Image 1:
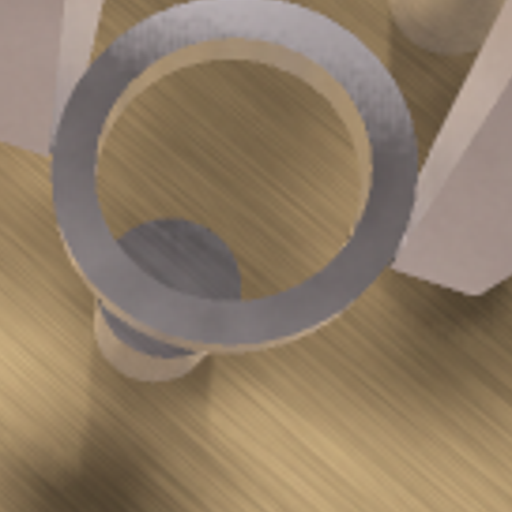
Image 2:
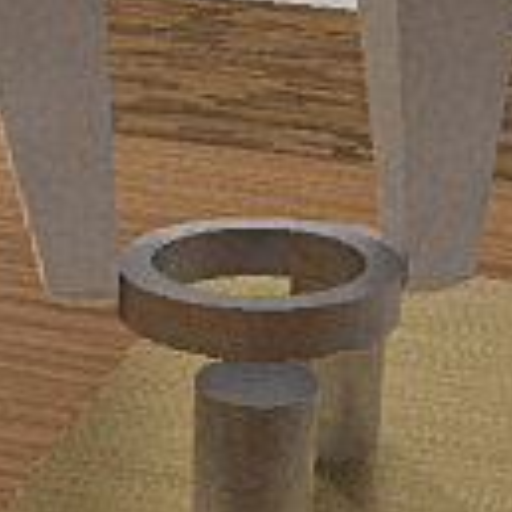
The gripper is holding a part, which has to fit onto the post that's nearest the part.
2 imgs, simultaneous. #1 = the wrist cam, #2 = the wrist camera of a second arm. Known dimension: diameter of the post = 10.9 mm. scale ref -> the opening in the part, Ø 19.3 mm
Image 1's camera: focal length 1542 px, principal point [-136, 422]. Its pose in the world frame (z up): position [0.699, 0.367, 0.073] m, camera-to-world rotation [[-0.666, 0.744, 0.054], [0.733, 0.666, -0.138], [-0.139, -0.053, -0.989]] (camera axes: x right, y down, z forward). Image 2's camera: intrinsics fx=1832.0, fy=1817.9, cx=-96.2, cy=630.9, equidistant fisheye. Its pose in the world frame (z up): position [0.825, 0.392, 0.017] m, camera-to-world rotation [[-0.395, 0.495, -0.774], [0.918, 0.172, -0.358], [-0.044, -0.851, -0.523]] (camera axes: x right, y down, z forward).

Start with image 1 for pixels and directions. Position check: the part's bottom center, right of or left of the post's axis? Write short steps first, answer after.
Bottom at [226, 184], post at [168, 288]
Gap along the axis ≈ 3.3 mm
Pushed straight on, it lands at [222, 193]
Its miss has a component of 54.5 px right
Scale that way ≈ 13.34 px/mm
Offset = 54.5 / 13.34 = 4.1 mm
So: right
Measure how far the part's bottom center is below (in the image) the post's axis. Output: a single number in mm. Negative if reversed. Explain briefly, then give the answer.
Bottom at [226, 184], post at [168, 288]
Gap along the axis ≈ 3.3 mm
Pushed straight on, it lands at [222, 193]
Its miss has a component of 93.1 px up in the image
Scale that way ≈ 12.88 px/mm
Offset = 93.1 / 12.88 = 7.2 mm
So: -7.2
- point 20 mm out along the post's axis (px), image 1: [186, 244]
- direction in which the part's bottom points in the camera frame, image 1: [0.15, 0.09, 0.98]
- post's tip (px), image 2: [256, 381]
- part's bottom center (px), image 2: [259, 310]
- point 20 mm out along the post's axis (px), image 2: [265, 160]
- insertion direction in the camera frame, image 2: [0.04, 0.85, 0.52]
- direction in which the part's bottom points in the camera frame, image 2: [0.07, 0.86, 0.50]
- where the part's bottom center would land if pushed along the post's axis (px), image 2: [257, 344]
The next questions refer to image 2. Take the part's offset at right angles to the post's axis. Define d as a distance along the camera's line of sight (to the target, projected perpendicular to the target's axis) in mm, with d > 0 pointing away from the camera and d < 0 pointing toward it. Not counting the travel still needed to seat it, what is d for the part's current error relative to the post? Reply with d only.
8.3
